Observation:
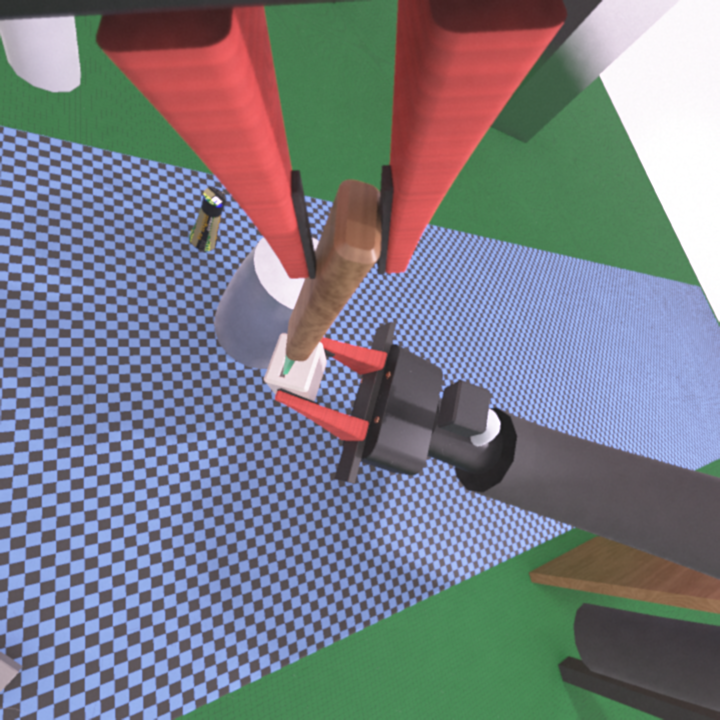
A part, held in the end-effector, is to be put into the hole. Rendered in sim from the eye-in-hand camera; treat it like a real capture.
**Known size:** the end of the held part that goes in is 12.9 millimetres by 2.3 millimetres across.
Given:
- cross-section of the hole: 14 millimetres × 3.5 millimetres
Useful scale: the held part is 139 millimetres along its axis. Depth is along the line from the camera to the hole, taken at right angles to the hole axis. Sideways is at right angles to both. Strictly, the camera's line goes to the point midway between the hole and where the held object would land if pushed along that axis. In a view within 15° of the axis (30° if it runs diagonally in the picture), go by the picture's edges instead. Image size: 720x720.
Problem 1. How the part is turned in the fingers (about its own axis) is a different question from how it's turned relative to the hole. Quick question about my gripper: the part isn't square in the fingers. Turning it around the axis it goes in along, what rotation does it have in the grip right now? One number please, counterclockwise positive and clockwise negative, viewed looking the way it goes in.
-7°
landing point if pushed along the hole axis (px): [293, 382]
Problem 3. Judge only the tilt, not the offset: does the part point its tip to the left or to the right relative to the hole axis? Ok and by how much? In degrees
left, 13°
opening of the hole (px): [285, 366]
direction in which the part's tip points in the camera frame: [-0.29, 0.24, 0.93]
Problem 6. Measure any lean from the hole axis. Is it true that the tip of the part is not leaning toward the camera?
Yes
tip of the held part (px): [284, 366]
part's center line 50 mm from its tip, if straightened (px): [262, 327]
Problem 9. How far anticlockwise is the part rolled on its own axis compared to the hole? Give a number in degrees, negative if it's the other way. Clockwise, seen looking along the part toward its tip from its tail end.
12
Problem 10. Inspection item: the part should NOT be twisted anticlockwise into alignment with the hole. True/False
True
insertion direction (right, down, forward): [0.01, 0.34, 0.94]
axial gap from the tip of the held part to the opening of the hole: 29.7 mm
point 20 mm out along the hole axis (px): [278, 355]
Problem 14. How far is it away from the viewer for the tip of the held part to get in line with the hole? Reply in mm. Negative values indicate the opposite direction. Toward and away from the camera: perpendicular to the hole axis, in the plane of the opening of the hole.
12.2
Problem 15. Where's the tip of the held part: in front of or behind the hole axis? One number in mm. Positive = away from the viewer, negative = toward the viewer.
-12.2
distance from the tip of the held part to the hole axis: 12.2 mm
